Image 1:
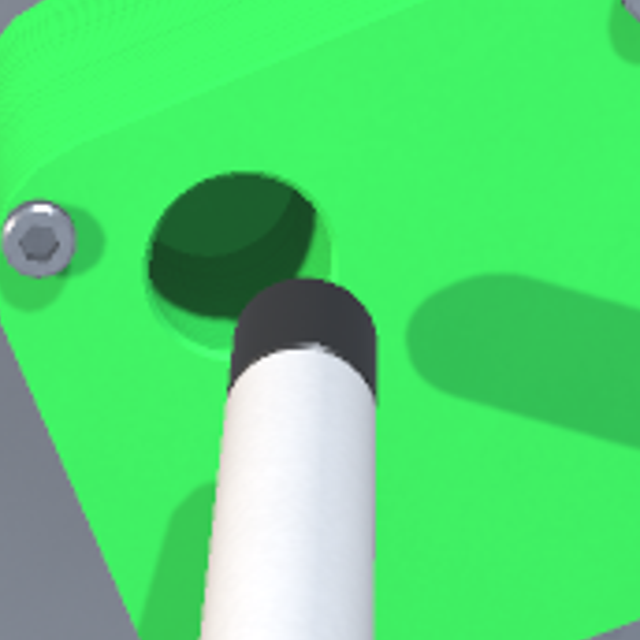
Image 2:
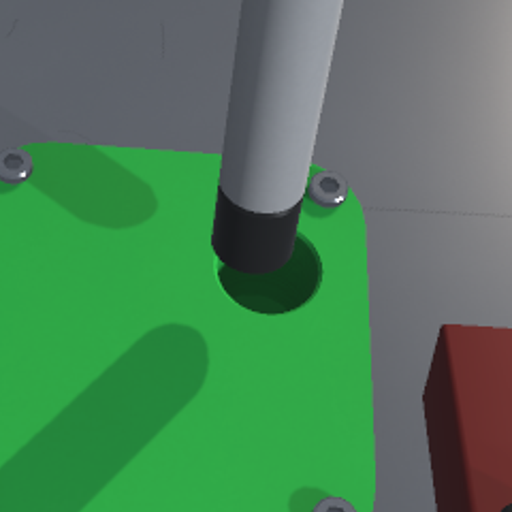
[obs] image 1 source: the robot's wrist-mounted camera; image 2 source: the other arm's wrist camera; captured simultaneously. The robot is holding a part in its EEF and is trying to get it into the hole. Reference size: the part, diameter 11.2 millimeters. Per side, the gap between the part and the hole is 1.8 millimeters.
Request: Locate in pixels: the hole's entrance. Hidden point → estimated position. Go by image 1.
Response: (241, 268)

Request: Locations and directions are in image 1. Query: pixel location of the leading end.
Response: (305, 339)

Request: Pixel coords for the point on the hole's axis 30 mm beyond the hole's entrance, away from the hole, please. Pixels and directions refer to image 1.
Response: (292, 429)

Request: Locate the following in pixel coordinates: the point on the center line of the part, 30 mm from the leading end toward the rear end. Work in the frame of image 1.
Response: (293, 537)

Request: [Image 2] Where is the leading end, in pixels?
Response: (251, 247)

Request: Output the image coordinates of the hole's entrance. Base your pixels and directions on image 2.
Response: (268, 267)

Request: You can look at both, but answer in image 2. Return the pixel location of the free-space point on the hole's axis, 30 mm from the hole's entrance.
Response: (293, 145)

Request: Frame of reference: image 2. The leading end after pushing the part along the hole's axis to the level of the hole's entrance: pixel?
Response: (244, 282)

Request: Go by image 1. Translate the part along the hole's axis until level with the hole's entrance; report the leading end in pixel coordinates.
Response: (288, 291)

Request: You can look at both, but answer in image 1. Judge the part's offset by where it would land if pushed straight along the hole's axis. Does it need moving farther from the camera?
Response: No.

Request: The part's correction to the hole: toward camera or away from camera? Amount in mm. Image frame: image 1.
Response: Toward camera, 3.2 mm.

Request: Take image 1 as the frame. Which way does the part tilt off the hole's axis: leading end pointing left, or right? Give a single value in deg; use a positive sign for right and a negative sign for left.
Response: 10

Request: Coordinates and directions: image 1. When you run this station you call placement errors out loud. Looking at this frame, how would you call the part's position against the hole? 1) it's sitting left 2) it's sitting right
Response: 2

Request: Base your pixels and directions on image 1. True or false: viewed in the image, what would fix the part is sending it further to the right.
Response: False
